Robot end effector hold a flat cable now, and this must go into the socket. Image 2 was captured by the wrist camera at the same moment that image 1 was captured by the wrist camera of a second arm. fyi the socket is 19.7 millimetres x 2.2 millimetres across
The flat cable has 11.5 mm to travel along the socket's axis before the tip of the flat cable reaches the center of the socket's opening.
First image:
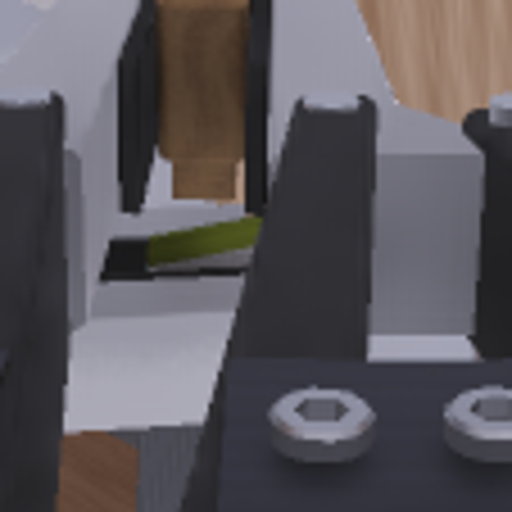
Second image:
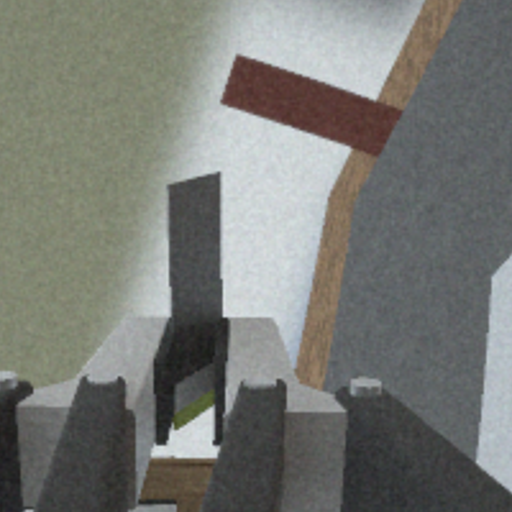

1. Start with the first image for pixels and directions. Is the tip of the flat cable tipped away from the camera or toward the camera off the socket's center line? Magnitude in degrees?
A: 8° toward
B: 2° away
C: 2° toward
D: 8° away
B
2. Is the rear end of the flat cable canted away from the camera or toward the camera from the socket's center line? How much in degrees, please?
2° toward
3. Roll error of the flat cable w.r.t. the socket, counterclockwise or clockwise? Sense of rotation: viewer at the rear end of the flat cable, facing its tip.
counterclockwise
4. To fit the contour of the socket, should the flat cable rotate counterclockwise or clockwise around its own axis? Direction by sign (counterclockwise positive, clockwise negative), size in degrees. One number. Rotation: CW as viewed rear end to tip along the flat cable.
-55
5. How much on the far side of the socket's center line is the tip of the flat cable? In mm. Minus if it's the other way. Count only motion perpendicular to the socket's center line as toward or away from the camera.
5.4
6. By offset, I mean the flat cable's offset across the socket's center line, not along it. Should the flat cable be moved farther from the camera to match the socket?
No
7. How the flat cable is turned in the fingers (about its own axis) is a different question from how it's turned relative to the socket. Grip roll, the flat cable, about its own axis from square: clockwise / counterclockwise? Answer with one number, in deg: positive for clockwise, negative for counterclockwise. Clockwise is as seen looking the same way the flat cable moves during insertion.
30
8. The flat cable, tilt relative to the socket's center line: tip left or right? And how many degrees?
4° right
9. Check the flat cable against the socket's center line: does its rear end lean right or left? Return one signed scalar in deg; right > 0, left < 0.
-4
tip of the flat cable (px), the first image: (212, 225)
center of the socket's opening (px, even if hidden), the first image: (208, 158)
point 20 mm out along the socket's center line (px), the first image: (208, 303)
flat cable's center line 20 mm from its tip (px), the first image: (203, 362)
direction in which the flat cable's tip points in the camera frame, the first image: [0.07, -0.96, -0.26]
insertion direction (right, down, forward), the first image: [0.00, -0.95, -0.30]
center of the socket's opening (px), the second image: (172, 464)
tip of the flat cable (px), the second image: (199, 413)
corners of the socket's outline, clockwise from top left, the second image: (126, 461), (218, 462), (219, 467), (126, 466)
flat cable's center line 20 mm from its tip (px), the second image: (197, 323)
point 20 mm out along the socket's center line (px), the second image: (174, 375)
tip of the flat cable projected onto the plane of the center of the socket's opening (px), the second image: (197, 464)
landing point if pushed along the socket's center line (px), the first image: (212, 141)
